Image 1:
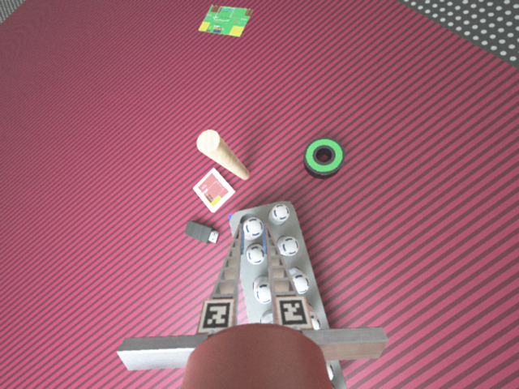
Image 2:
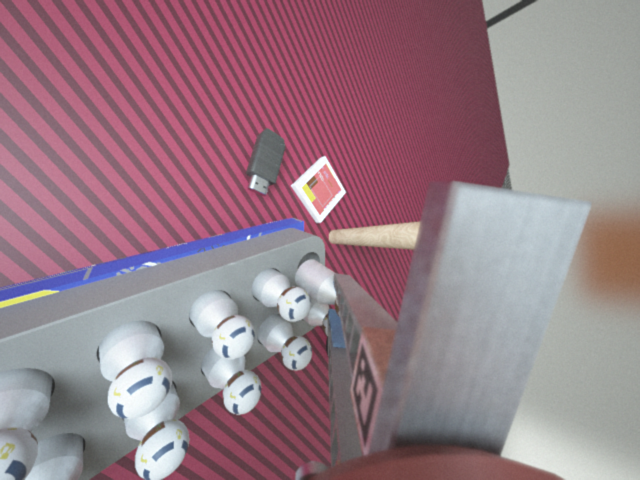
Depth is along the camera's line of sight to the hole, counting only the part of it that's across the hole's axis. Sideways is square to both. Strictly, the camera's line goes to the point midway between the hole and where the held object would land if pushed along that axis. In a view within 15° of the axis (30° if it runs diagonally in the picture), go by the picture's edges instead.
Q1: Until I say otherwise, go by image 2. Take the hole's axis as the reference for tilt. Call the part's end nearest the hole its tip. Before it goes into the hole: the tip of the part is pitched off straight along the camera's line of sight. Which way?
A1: Toward the lens

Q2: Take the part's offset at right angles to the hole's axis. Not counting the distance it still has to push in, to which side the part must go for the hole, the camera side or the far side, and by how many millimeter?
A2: To the far side, 7.3 mm.

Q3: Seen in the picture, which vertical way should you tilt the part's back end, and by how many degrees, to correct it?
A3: Up, 6°

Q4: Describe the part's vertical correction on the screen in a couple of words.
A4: Move it up

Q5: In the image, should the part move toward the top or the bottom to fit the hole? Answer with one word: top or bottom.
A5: top

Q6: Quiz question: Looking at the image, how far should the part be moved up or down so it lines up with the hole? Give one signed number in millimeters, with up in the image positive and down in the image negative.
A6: +4.0 mm
